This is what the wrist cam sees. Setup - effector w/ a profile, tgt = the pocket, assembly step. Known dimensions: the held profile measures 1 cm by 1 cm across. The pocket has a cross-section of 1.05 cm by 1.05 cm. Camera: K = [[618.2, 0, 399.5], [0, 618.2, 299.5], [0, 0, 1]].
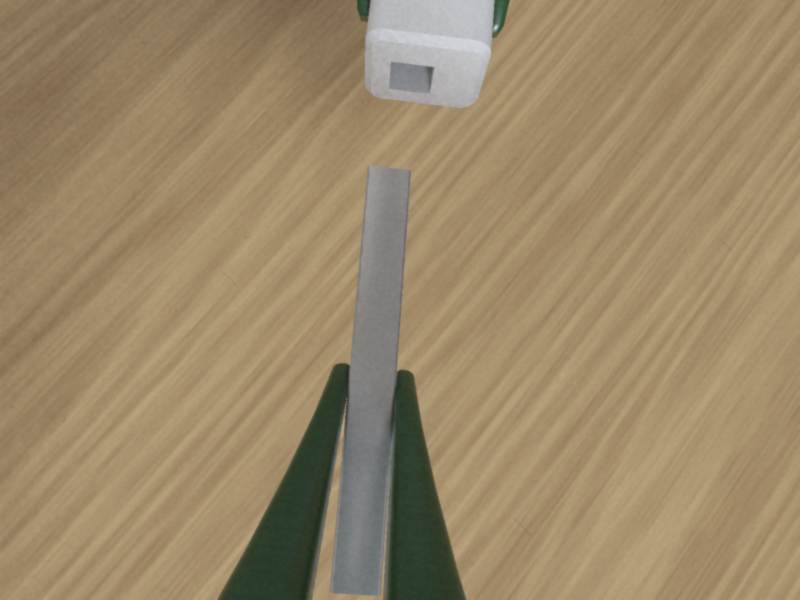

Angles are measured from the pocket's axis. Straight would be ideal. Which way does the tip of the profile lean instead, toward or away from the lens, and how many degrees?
Toward the lens, 3°
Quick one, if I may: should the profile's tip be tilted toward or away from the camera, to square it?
Away
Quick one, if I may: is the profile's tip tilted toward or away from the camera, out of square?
Toward
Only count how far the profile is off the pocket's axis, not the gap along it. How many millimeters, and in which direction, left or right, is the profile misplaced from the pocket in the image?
2.7 mm, left
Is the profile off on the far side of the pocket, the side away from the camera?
Yes
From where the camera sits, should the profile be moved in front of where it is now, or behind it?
in front
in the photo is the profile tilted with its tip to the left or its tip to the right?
left
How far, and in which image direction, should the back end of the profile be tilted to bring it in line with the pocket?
2° to the left
